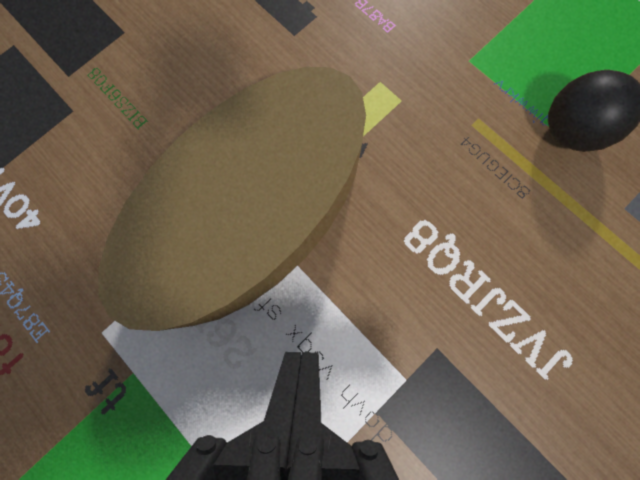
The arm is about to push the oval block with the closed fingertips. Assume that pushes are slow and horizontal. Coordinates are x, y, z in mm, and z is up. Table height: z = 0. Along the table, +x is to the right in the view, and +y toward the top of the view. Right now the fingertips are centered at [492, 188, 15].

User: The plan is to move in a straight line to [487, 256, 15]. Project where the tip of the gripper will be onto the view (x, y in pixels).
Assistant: [291, 196]

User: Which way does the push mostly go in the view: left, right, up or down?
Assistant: up

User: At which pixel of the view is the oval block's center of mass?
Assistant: [246, 202]

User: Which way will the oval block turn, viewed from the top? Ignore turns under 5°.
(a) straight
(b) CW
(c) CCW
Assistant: c
